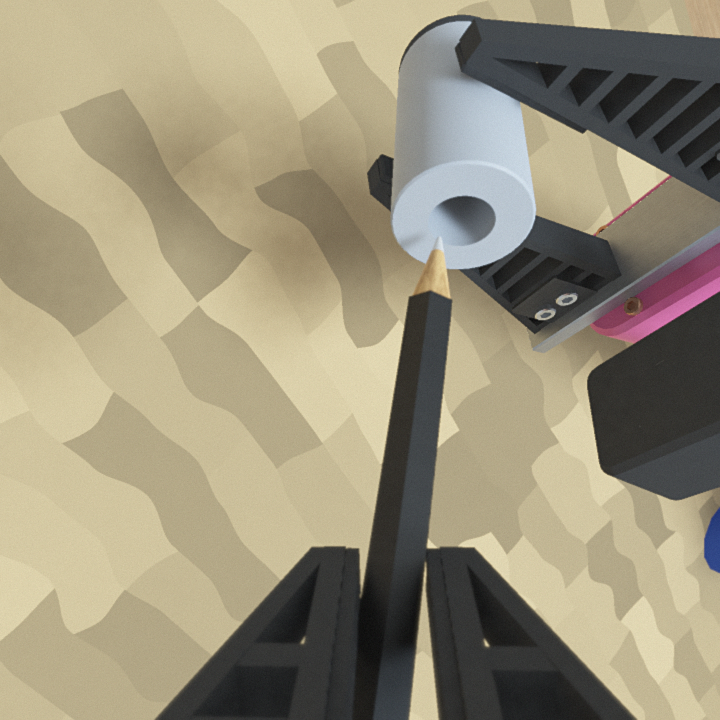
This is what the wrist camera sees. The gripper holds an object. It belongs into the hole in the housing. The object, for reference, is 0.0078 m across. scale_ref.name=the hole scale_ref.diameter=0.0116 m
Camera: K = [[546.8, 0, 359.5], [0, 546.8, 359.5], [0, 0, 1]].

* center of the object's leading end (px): (439, 238)
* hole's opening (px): (461, 222)
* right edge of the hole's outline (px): (495, 219)
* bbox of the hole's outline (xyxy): [428, 195, 495, 245]
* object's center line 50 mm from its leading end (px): (401, 525)
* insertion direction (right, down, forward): [0.07, -0.84, 0.54]
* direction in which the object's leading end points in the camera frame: [0.17, -0.83, 0.53]
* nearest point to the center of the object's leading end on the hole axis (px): (462, 233)
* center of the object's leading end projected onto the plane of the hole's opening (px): (439, 227)
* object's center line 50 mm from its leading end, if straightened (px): (442, 530)

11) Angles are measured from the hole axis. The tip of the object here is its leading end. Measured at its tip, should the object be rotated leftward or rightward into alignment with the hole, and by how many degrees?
Leftward, 6°

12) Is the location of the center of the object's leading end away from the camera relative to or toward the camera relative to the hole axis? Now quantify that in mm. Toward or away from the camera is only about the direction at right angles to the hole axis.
away, 0.8 mm

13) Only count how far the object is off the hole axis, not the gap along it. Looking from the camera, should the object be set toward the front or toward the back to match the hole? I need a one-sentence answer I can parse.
It should be set toward the front.
